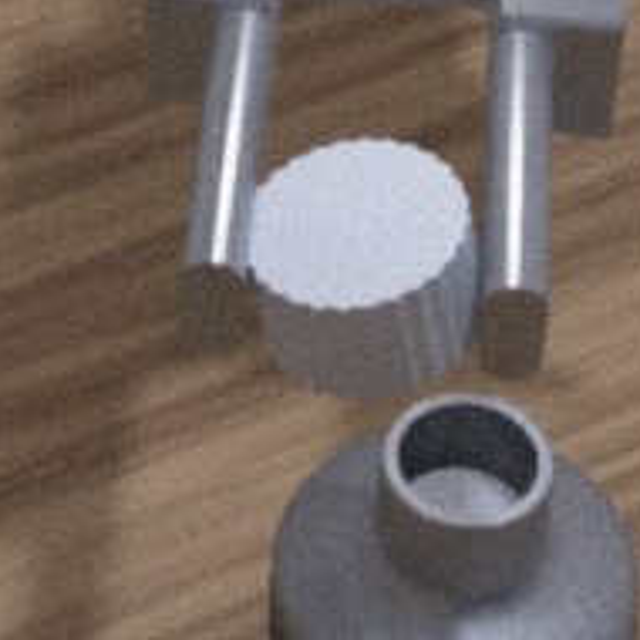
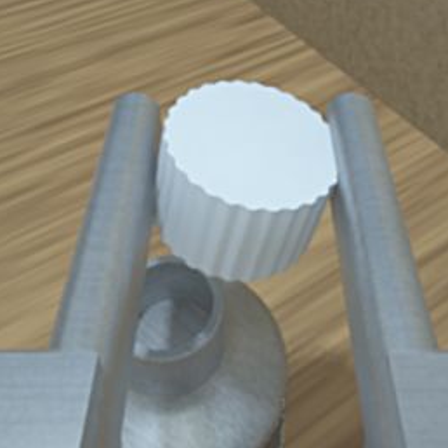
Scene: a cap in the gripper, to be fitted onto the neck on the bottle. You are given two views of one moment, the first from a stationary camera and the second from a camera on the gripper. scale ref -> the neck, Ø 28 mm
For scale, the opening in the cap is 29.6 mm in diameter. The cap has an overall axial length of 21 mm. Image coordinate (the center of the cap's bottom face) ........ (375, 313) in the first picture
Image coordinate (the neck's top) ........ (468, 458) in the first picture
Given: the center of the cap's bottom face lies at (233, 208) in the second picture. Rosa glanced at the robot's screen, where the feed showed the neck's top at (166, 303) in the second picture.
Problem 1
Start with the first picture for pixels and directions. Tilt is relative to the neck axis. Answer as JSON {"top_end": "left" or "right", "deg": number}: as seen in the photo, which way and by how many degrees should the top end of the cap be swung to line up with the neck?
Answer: {"top_end": "right", "deg": 11.7}

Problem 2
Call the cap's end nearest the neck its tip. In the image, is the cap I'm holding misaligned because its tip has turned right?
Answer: Yes

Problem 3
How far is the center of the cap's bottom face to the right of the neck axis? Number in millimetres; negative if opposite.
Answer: -16.6
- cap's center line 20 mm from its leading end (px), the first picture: (354, 224)
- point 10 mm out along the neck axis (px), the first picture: (472, 418)
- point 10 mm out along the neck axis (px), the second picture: (163, 278)
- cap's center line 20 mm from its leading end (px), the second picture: (253, 140)
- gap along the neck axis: 33.7 mm
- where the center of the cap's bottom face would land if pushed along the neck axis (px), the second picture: (234, 300)
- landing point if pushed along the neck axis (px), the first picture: (364, 453)
